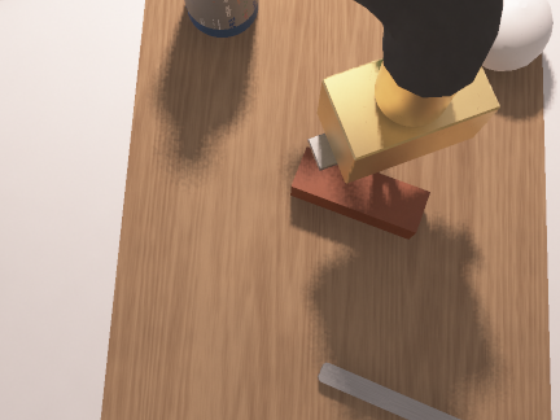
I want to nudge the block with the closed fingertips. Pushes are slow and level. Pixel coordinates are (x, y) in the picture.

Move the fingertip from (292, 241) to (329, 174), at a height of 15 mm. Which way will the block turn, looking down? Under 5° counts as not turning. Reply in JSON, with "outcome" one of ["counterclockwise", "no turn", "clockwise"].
{"outcome": "clockwise"}

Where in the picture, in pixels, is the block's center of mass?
(358, 193)

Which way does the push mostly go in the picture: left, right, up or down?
up
